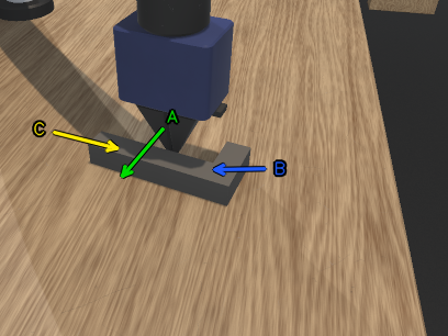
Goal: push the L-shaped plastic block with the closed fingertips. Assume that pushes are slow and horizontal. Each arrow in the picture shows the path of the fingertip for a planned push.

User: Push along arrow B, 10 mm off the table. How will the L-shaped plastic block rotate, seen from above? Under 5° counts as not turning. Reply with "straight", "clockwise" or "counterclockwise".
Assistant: straight
